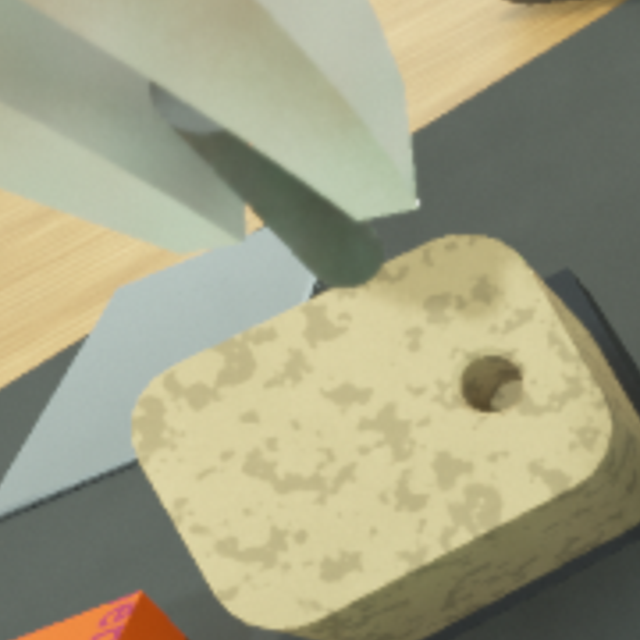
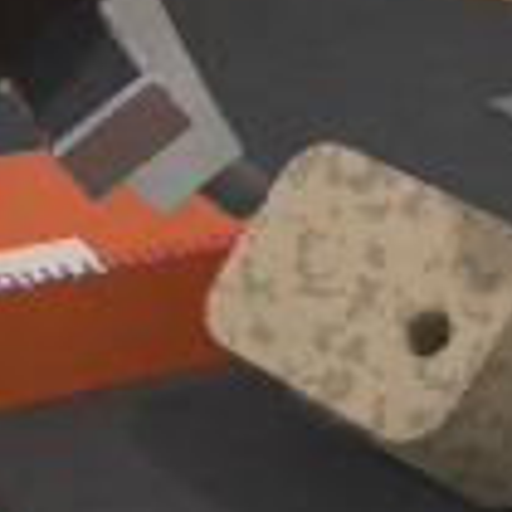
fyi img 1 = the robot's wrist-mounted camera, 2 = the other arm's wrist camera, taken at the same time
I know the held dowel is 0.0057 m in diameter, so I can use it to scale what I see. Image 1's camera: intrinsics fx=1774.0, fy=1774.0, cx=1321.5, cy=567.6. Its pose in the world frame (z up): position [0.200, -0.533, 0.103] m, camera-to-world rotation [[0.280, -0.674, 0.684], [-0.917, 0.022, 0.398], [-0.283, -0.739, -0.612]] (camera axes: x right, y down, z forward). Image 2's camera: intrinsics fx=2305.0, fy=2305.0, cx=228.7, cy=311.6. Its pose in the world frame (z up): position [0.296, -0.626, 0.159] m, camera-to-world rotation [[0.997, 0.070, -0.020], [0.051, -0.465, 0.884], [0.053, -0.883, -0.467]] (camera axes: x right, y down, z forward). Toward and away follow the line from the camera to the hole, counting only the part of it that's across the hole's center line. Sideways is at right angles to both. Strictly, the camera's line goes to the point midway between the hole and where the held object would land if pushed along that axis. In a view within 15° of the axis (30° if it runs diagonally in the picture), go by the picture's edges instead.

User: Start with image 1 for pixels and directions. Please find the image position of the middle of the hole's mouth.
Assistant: (489, 382)

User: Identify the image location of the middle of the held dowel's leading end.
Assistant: (345, 253)

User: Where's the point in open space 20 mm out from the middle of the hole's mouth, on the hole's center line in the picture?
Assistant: (423, 330)

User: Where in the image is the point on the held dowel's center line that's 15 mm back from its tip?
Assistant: (284, 184)

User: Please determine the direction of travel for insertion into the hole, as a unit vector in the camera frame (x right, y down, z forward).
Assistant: [-0.16, 0.14, 0.98]

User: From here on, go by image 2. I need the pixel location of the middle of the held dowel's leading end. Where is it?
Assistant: (244, 193)

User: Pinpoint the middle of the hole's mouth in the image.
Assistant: (426, 330)

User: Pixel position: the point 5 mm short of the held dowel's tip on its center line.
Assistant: (221, 176)

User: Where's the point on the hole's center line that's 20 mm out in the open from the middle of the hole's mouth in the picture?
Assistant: (345, 267)

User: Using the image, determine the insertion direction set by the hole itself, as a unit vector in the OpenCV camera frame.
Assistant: [0.52, 0.37, 0.77]

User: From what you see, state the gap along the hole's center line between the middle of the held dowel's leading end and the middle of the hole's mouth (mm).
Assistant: 42.8 mm

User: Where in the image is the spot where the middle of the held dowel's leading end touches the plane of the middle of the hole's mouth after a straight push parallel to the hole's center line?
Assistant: (430, 339)

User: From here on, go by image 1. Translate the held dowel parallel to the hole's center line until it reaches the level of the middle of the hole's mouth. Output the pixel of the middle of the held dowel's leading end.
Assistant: (502, 382)

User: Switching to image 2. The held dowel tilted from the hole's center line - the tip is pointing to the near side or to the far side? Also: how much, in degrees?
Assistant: Far side, 5°

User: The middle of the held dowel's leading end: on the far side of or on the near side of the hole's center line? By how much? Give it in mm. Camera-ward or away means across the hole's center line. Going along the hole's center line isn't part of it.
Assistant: Near side, 1.2 mm

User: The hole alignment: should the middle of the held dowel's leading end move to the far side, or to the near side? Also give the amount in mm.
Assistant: Far side, 1.2 mm

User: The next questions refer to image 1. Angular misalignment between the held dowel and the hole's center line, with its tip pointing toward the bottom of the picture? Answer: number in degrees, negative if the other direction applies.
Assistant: 1

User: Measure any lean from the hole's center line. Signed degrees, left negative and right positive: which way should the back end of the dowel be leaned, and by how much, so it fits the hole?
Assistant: -5°
